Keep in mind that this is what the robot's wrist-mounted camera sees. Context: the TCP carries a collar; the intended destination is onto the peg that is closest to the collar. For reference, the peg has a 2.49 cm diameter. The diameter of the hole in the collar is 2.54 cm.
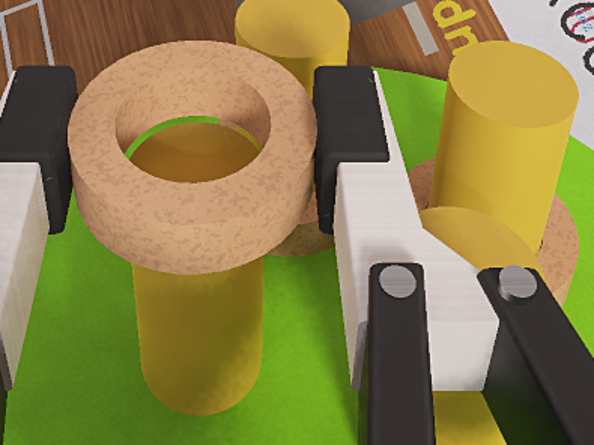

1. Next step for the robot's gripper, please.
Shift the collar 3.8 mm away from the camera. Then push it straight on.
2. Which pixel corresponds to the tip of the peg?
(195, 174)
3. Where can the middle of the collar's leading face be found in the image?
(194, 170)
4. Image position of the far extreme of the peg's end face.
(193, 122)
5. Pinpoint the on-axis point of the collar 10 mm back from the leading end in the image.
(193, 127)
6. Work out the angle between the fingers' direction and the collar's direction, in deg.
90
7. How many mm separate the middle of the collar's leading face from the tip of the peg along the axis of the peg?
5.2 mm
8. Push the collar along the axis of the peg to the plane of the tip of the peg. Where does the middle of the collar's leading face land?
(195, 191)
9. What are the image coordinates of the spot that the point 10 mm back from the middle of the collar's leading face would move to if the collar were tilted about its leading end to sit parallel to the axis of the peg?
(192, 127)
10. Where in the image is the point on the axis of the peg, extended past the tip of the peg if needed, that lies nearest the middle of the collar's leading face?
(194, 153)
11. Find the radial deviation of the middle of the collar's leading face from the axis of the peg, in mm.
3.8
